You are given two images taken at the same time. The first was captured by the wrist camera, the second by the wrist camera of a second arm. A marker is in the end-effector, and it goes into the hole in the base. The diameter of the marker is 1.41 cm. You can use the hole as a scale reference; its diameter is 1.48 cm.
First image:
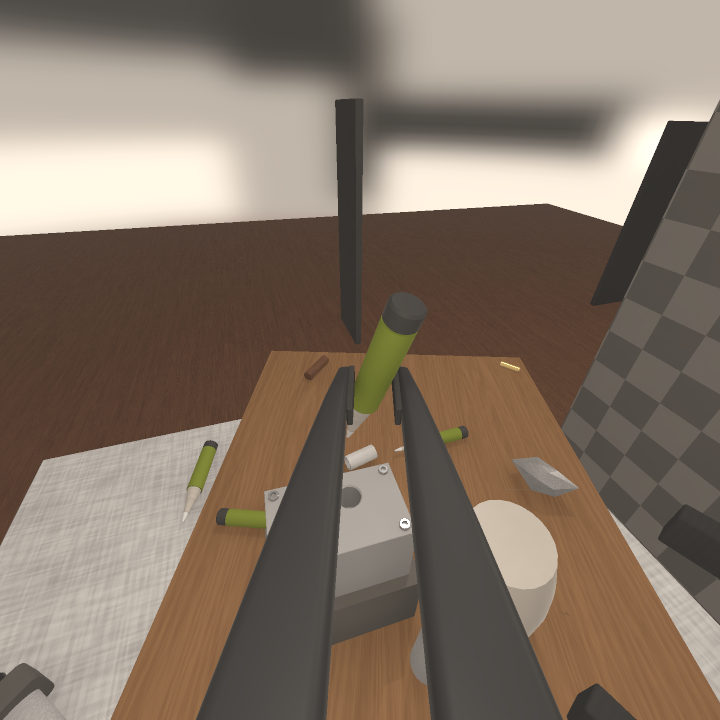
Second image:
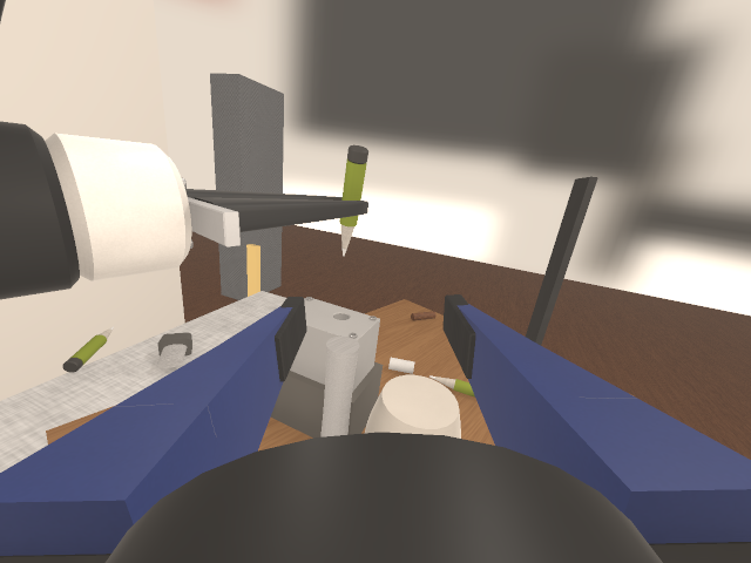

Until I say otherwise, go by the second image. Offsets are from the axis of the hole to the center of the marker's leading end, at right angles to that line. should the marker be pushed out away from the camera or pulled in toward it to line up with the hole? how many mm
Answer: pushed out away from the camera, 3.2 mm
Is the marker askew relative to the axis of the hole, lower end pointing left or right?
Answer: left
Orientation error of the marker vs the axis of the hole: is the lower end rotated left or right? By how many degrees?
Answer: left, 3°
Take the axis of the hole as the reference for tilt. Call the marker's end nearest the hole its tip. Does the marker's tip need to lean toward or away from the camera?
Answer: It needs to lean toward the camera.
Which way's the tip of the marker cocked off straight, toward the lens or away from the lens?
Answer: Away
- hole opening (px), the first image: [349, 496]
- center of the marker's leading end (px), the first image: [347, 436]
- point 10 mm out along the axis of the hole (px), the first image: [348, 486]
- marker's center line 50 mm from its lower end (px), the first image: [376, 375]
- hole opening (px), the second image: [341, 316]
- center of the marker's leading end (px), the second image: [343, 255]
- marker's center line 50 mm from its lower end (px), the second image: [351, 200]
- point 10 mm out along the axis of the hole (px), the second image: [342, 306]
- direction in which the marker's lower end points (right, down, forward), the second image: [-0.18, 0.78, 0.60]
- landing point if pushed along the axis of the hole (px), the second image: [338, 317]
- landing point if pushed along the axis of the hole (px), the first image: [349, 502]
